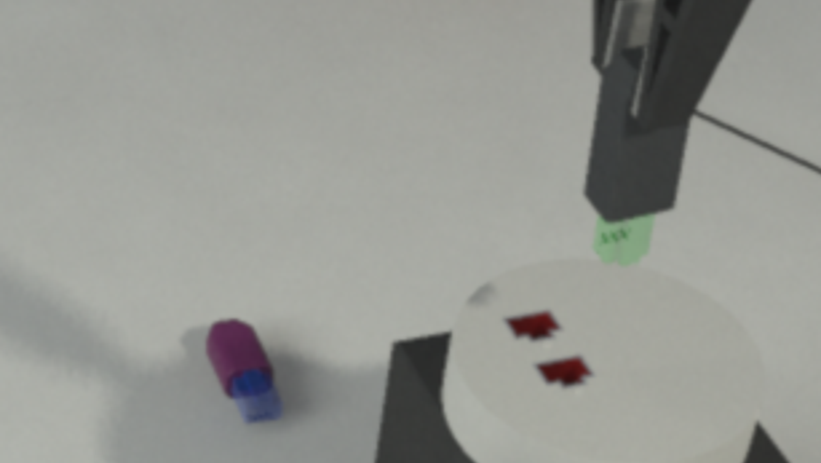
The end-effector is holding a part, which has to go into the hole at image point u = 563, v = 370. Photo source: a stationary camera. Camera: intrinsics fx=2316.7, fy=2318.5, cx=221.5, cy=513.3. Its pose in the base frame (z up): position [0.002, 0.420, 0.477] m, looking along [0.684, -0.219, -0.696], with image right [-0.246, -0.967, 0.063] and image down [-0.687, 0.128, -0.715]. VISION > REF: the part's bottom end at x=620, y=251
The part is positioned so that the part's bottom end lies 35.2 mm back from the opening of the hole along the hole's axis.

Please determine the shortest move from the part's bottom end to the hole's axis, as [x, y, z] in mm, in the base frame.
[-1.3, 8.8, 0.0]
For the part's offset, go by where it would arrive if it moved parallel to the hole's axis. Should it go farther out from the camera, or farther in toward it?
Farther in toward the camera, 5 mm.
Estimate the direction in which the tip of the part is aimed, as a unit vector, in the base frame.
[0.00, -0.06, -1.00]
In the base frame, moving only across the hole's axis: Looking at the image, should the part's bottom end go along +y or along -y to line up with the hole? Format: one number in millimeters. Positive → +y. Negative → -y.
9
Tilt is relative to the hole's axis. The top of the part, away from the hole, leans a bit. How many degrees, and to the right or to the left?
3° to the left
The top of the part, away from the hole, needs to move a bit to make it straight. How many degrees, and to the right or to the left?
3° to the right
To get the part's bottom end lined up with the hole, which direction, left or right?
Left
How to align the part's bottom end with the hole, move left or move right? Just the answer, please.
Left
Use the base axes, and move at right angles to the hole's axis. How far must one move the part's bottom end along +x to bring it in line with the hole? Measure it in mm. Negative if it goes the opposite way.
-1
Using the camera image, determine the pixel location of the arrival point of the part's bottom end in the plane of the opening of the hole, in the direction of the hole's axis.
x=594, y=362
